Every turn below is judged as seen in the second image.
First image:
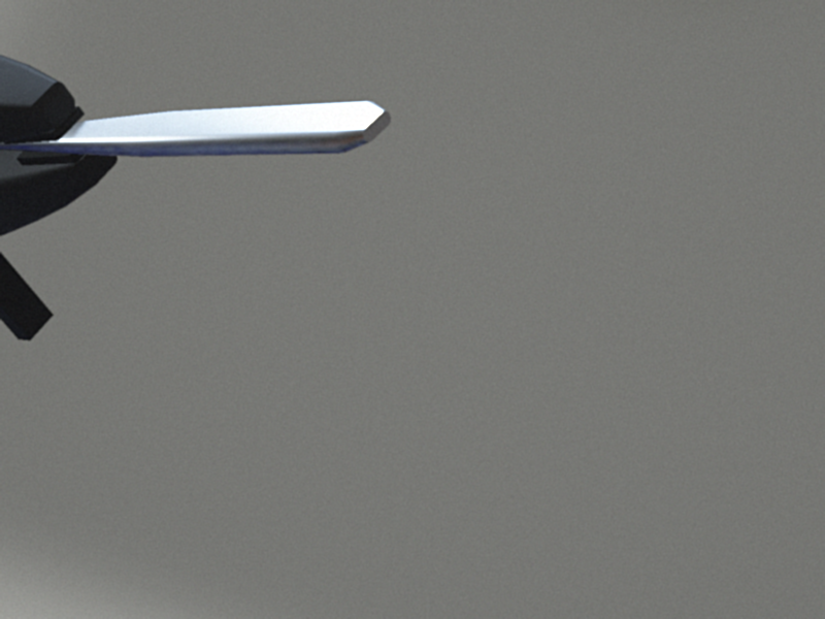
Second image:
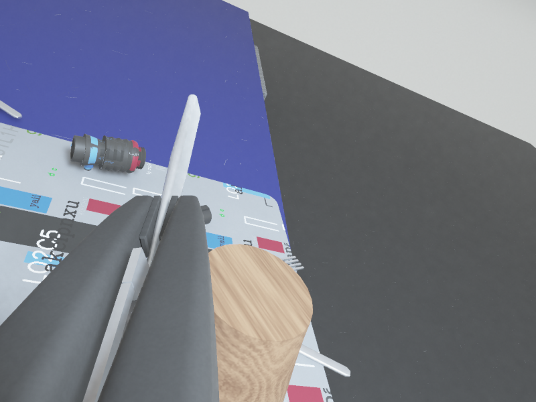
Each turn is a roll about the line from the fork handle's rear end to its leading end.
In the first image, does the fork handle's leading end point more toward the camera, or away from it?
Toward
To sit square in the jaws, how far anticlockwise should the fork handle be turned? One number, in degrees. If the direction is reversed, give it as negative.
-6.9
